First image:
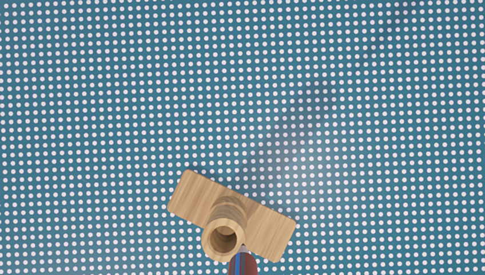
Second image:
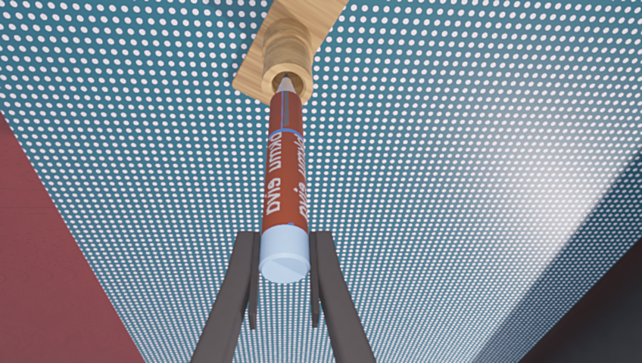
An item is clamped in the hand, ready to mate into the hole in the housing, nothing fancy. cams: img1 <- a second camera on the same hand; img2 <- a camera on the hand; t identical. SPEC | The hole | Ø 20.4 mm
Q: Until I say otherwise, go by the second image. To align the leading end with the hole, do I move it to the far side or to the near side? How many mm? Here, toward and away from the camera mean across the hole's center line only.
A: far side, 14.7 mm
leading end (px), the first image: (243, 244)
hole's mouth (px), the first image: (223, 240)
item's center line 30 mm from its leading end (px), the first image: (243, 264)
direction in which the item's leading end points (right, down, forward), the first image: [0.00, 0.00, 1.00]
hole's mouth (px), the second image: (287, 87)
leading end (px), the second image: (286, 74)
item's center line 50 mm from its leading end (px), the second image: (285, 123)
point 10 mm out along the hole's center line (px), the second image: (287, 95)
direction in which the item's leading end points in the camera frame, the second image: [-0.06, -0.67, 0.74]
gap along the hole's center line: 11.6 mm
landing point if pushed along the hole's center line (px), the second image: (286, 65)
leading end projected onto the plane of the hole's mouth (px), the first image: (243, 238)
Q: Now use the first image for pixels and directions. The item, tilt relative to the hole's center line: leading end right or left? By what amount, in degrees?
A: 0°
